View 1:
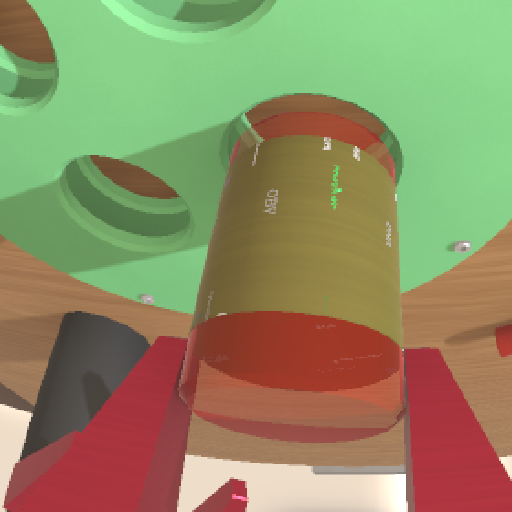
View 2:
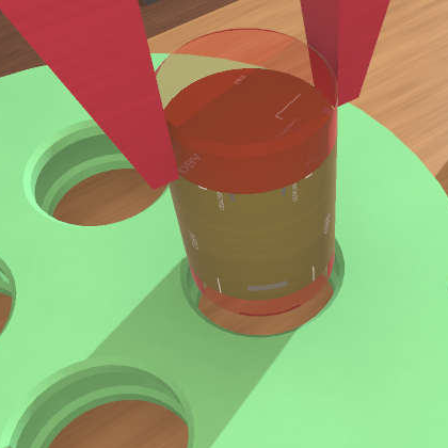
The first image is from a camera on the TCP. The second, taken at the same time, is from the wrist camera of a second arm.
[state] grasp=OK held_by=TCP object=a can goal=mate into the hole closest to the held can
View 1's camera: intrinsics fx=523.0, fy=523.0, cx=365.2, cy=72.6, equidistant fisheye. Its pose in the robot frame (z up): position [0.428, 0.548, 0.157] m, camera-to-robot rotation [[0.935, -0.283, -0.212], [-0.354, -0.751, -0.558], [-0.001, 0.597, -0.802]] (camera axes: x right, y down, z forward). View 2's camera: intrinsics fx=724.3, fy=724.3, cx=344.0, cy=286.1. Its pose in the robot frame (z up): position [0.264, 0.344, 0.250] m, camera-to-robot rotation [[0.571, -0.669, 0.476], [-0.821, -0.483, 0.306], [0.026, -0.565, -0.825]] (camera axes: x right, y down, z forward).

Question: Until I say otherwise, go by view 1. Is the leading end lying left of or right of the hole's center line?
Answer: Right
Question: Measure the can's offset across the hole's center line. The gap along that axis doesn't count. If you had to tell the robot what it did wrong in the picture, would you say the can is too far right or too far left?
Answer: I'd say it's too far right.
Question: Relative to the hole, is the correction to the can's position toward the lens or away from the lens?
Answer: Away from the lens
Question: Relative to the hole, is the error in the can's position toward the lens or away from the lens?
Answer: Toward the lens
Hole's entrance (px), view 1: [310, 165]
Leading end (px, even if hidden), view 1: [312, 168]
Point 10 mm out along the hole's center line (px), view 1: [308, 190]
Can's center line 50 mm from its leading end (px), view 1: [298, 319]
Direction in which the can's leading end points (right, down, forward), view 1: [0.00, -0.60, 0.80]
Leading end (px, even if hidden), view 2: [262, 258]
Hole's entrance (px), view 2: [262, 266]
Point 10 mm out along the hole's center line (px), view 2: [260, 249]
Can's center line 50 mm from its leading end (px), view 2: [251, 153]
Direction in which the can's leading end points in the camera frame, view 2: [-0.03, 0.57, 0.82]
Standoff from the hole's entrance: 2 mm
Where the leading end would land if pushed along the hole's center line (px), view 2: [263, 263]
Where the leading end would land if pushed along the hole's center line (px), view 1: [313, 162]
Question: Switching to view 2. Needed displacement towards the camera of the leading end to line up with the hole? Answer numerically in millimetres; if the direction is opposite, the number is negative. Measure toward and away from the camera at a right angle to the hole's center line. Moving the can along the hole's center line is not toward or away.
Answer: 1
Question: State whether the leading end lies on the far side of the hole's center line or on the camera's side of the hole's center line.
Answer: Far side
